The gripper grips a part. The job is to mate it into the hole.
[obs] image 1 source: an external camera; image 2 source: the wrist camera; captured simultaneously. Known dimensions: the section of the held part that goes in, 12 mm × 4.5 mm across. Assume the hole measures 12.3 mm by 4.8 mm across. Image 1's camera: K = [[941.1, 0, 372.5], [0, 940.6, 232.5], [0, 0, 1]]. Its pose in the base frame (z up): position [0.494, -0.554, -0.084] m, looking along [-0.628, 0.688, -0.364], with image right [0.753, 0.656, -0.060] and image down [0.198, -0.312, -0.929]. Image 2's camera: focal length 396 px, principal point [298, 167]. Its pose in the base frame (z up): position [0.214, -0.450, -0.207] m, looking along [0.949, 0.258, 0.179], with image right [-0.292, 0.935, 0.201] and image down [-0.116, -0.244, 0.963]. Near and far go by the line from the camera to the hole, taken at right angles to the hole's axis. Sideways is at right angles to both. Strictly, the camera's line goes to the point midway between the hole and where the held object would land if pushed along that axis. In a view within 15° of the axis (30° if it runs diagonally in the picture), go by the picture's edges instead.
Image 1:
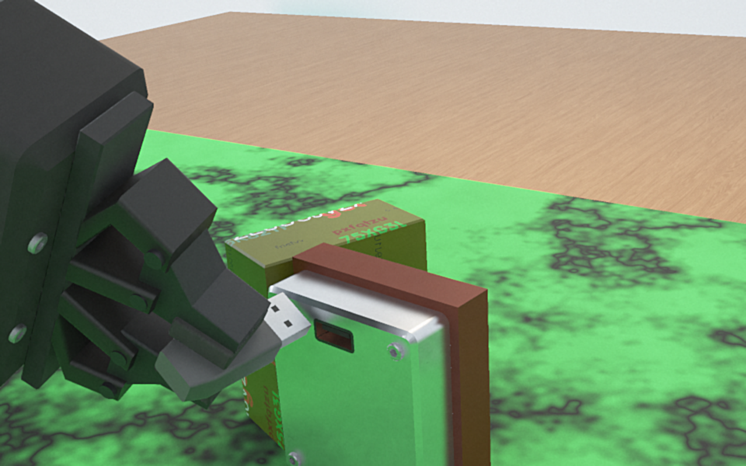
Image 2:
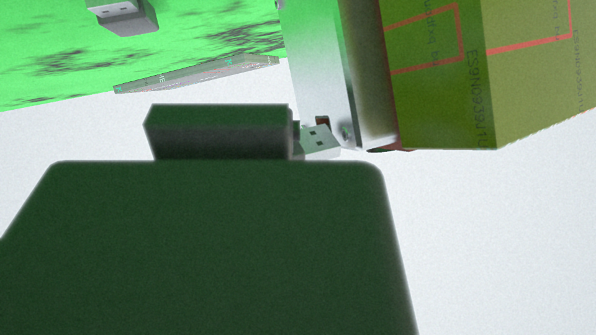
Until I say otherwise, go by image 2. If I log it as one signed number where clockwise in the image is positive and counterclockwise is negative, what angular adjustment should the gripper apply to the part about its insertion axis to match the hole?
-35°
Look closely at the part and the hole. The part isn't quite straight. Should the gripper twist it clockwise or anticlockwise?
anticlockwise
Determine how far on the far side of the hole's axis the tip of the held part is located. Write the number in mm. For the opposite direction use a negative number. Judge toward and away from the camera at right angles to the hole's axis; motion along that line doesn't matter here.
-11.1
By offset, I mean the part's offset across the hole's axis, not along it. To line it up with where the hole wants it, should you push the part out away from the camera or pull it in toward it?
Push out
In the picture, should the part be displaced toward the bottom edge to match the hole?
No
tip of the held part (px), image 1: [294, 313]
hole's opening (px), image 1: [333, 335]
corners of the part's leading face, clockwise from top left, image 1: [283, 291], [312, 324], [306, 334], [277, 301]
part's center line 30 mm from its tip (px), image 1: [204, 359]
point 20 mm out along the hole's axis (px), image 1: [276, 367]
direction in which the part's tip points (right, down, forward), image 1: [0.66, -0.31, 0.69]
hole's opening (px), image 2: [323, 125]
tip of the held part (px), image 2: [332, 139]
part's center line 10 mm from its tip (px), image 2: [303, 147]
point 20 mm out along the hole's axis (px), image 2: [266, 138]
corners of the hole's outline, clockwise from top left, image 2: [315, 118], [328, 118], [331, 132], [318, 131]
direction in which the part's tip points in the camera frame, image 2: [0.93, -0.24, 0.26]
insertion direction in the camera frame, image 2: [0.93, -0.24, 0.26]
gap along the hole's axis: 2.0 mm
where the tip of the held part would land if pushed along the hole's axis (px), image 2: [338, 138]
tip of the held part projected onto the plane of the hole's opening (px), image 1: [300, 310]
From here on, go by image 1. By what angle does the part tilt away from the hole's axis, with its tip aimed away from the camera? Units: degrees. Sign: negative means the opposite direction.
0
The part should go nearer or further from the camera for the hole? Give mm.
Nearer, 7.3 mm.
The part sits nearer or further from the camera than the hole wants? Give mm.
Further, 7.3 mm.
